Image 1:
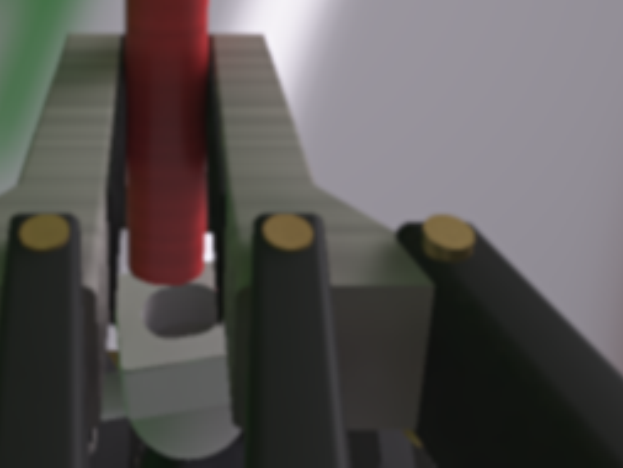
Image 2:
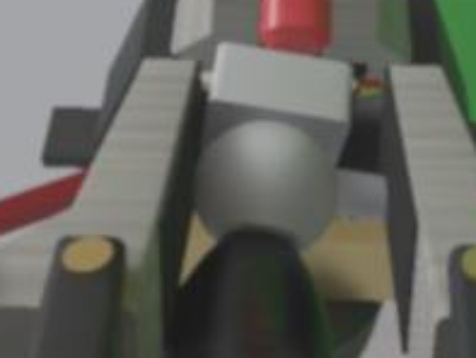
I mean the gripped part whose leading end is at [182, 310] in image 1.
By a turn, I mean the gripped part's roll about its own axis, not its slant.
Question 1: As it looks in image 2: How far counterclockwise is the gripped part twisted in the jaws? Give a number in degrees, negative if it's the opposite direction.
-8
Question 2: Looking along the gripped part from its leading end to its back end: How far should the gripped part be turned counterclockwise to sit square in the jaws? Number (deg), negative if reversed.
-8
